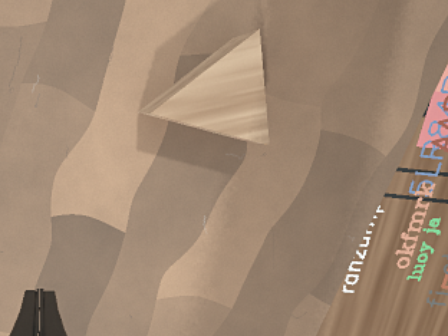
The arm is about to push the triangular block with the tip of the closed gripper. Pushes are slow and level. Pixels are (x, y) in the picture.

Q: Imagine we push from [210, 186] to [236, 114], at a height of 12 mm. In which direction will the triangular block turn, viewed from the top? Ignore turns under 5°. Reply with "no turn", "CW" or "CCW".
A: CCW
